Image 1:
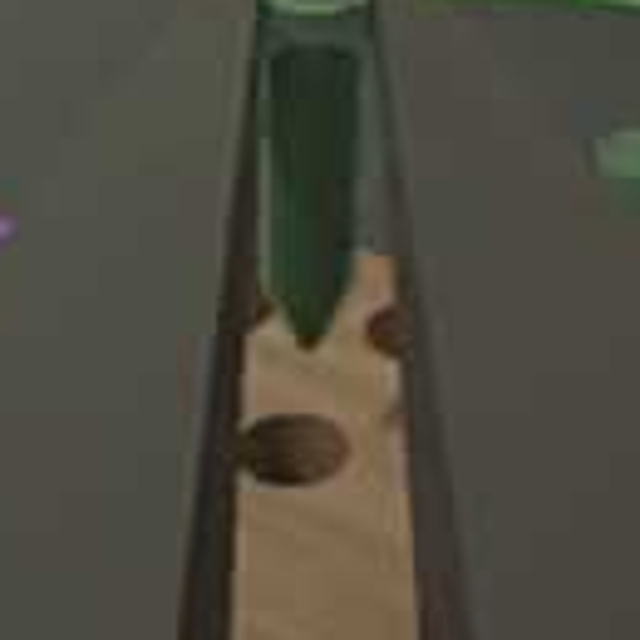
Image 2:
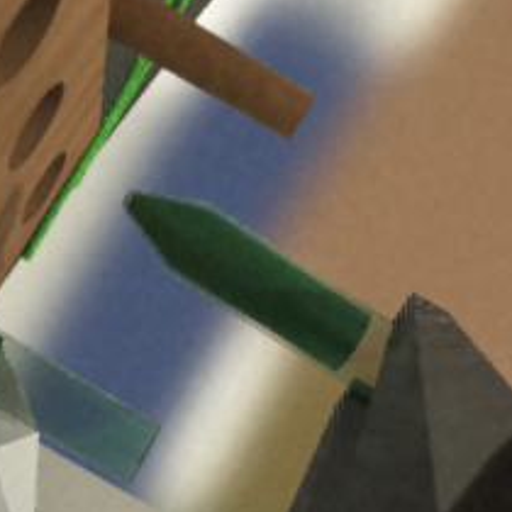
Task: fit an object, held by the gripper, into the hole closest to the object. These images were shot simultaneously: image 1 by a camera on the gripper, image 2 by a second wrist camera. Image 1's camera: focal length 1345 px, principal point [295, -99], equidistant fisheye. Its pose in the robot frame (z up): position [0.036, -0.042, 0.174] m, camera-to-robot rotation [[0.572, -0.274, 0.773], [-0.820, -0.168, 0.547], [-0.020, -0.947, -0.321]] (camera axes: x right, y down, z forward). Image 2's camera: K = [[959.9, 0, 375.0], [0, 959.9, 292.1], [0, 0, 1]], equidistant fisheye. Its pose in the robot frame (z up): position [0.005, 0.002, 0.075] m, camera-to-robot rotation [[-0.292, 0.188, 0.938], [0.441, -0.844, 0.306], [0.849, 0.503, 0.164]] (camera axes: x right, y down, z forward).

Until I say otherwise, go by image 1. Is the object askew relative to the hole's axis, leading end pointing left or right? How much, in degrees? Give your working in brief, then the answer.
Leading end at [307, 347]
50 mm back along its center line: [316, 27]
If it were straight, that would be at [301, 23]
The difference has a component of 14.6 px right
At about 8.16 px/mm, that's 14.6 / 8.16 = 1.8 mm
Its back end leans asin(1.8 / 50) = 2° that way, so its leading end points left
So: 2° left
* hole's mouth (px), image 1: [291, 449]
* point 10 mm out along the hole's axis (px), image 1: [290, 398]
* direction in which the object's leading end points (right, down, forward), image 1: [-0.02, 0.94, 0.34]
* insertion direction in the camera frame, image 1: [0.02, 0.95, 0.32]
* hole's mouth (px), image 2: [36, 126]
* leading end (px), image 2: [127, 197]
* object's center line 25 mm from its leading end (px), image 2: [252, 279]
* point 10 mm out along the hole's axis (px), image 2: [86, 156]
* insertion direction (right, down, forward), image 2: [-0.85, -0.50, -0.16]
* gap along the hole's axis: 19.3 mm
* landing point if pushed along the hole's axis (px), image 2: [30, 140]
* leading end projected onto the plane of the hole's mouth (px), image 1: [309, 448]

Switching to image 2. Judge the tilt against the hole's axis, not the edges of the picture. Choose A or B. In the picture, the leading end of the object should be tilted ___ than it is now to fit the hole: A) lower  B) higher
A

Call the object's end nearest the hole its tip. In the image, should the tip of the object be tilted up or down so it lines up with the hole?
down
